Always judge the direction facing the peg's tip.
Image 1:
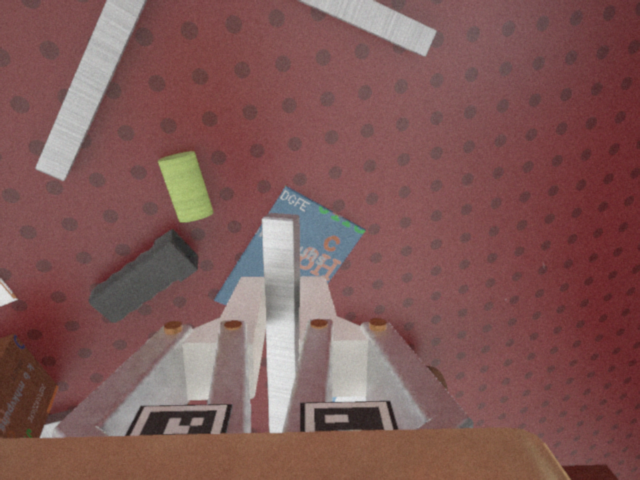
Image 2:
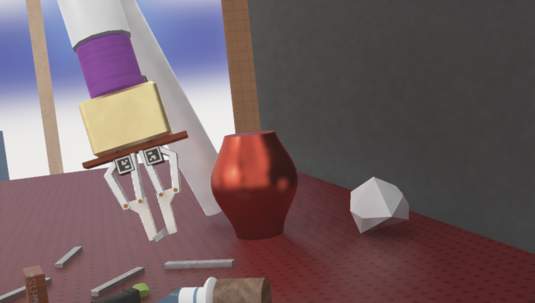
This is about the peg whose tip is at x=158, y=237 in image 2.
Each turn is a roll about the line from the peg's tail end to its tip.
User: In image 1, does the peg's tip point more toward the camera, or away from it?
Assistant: Away

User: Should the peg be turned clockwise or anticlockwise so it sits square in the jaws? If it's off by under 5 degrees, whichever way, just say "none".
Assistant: Clockwise

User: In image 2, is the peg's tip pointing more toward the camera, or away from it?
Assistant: Toward
